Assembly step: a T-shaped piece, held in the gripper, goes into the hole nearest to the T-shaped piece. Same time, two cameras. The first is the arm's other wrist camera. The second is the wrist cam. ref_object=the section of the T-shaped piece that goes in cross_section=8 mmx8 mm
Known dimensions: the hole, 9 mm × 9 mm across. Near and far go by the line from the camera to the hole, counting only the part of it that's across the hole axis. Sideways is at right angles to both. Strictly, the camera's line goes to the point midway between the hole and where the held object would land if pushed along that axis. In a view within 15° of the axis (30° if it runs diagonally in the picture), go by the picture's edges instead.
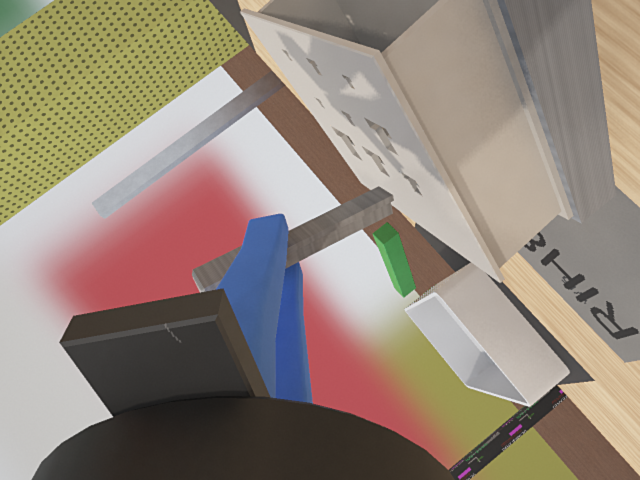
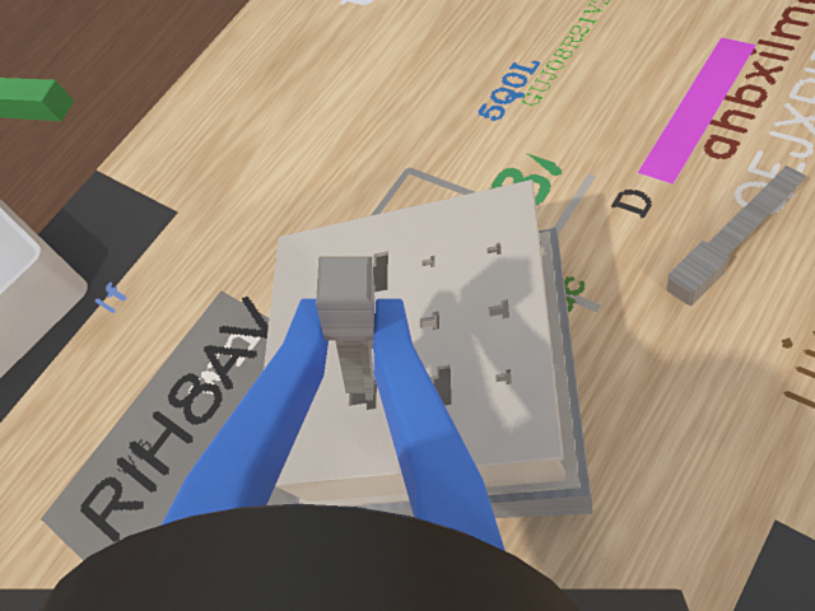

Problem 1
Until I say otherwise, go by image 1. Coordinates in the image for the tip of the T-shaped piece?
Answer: (387, 201)
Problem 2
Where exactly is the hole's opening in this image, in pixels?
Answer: (413, 185)
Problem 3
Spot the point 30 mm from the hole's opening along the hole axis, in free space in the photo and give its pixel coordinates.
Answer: (345, 246)
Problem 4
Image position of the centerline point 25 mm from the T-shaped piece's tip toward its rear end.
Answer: (321, 234)
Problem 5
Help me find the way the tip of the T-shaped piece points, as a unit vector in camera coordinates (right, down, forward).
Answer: [0.86, -0.44, 0.26]
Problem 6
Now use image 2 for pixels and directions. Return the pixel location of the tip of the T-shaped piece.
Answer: (359, 387)
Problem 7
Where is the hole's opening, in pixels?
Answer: (362, 396)
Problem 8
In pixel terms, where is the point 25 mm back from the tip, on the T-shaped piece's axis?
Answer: (355, 353)
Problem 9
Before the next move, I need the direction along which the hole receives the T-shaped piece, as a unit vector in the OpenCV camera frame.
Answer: [0.36, 0.45, 0.82]
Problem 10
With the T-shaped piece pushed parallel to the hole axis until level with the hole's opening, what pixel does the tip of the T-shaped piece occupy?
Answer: (373, 399)
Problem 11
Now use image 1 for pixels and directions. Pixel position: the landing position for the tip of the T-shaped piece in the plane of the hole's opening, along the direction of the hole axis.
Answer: (411, 179)
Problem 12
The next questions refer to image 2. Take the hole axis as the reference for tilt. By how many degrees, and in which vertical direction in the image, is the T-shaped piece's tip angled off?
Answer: 13° down
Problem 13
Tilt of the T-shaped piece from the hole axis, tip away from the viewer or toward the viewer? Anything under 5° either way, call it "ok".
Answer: away
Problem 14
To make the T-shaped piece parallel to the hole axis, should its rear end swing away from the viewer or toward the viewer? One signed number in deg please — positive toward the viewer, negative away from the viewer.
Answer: -17
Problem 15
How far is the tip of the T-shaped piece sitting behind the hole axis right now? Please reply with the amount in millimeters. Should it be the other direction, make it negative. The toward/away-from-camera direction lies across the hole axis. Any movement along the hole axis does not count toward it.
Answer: -3.6
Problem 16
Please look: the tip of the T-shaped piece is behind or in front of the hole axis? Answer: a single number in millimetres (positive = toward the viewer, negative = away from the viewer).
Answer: +3.6
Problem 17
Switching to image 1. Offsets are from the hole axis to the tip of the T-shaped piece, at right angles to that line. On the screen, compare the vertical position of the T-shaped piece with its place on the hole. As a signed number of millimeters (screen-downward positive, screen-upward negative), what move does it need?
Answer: +1.7 mm
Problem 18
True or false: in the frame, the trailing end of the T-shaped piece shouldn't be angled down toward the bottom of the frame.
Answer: False
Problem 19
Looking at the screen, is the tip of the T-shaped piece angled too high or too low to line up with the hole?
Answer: Too low
